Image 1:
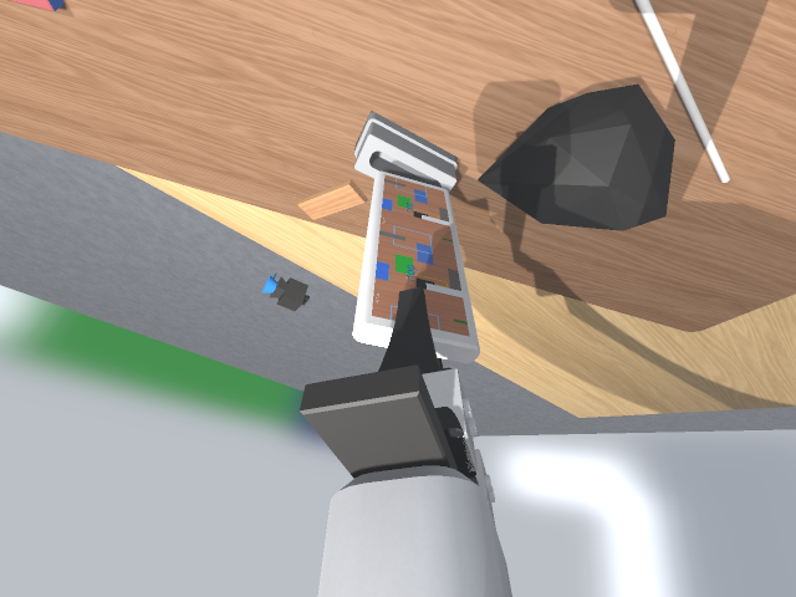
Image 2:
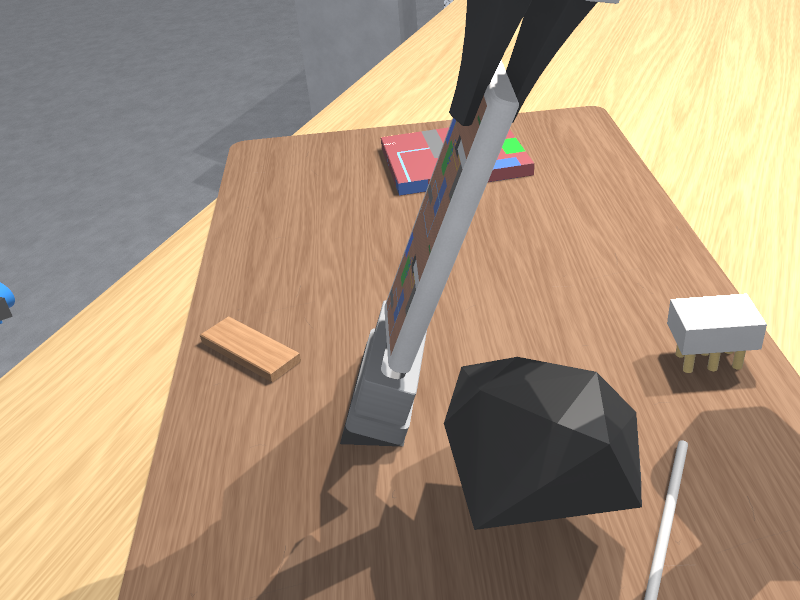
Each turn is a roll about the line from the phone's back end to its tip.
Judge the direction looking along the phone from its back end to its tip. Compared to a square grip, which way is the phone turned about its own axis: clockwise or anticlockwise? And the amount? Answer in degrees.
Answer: 32° clockwise
